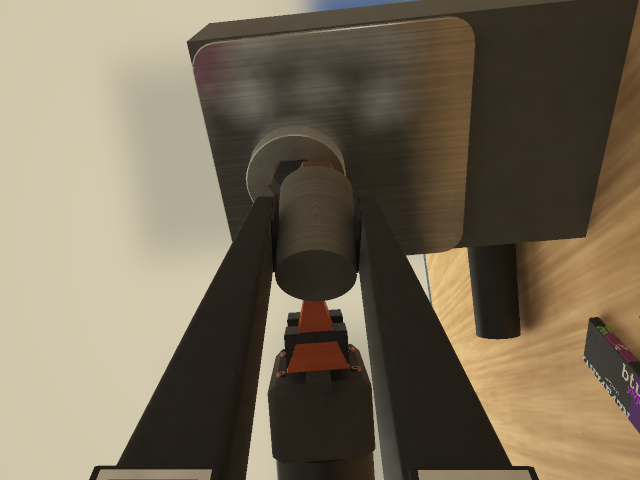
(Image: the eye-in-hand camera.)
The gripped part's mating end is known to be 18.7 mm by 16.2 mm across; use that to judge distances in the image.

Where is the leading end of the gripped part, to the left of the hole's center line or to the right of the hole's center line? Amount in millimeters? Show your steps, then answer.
Tip at (316, 181), hole at (296, 182)
Gap along the axis ≈ 0.8 mm
Pushed straight in, it lands at (316, 180)
Its miss has a component of 20.1 px to the right
Scale that way ≈ 2.77 px/mm
Offset = 20.1 / 2.77 = 7.3 mm
=> Right, 7.3 mm
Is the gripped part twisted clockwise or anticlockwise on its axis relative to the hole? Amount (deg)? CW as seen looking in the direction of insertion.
Clockwise, 6°
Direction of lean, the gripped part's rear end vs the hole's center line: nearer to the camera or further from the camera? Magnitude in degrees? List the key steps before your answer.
Tip at (316, 181)
50 mm back along its center line: (316, 260)
If it were straight, that would be at (316, 260)
The difference has a component of 0.0 px nearer to the camera
At about 3.03 px/mm, that's 0.0 / 3.03 = 0.0 mm
Its rear end leans asin(0.0 / 50) = 0° that way
=> 0°
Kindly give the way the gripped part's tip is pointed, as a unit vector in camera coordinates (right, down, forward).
[0.00, -0.53, 0.85]
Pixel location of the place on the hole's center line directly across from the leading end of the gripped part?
(296, 183)
